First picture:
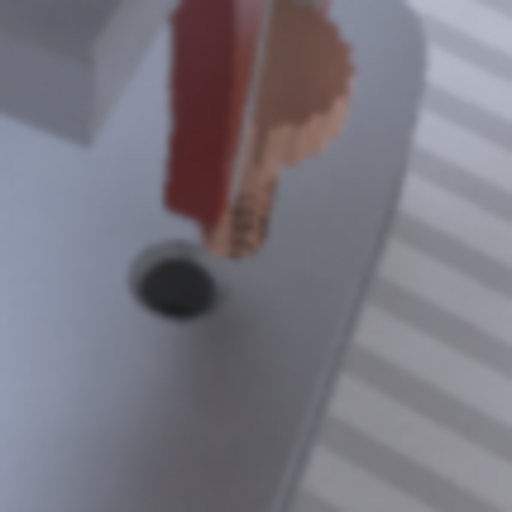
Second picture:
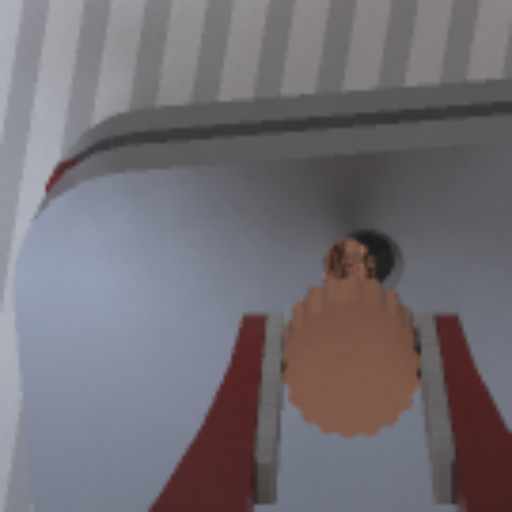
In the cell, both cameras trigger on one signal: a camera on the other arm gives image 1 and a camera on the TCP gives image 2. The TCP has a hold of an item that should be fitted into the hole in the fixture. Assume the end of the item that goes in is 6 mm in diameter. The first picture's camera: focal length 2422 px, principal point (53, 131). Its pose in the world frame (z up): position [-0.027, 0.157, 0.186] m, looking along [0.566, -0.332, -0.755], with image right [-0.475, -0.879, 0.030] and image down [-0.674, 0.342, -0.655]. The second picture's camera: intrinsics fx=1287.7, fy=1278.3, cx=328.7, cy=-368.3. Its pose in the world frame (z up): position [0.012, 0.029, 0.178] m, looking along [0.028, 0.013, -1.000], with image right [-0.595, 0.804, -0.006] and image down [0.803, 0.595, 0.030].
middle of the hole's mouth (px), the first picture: (179, 280)
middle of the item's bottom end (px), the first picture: (231, 233)
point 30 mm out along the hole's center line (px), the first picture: (206, 43)
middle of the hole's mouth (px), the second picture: (367, 264)
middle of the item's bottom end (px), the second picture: (348, 261)
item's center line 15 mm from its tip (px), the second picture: (350, 329)
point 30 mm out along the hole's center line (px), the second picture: (374, 420)
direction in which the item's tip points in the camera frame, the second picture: [0.00, 0.00, 1.00]
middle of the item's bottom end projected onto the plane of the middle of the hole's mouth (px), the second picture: (348, 238)
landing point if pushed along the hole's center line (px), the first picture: (226, 274)

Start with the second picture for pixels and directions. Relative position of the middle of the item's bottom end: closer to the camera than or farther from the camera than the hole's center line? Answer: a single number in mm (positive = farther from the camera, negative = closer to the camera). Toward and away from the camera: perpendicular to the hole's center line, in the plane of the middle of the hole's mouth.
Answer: -3.4

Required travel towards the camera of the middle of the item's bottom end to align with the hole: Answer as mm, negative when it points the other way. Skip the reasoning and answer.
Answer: -3.4

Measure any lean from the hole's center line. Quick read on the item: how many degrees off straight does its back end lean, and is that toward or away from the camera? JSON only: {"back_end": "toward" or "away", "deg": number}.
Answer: {"back_end": "toward", "deg": 2}

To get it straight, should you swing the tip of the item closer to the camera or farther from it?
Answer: closer
